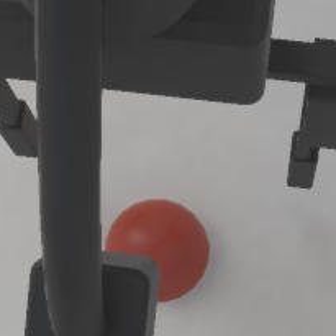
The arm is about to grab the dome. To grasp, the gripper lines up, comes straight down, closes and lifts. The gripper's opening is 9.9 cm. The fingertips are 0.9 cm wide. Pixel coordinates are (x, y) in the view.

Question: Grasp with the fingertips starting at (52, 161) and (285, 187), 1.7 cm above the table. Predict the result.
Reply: The fingers miss it, and close on air.
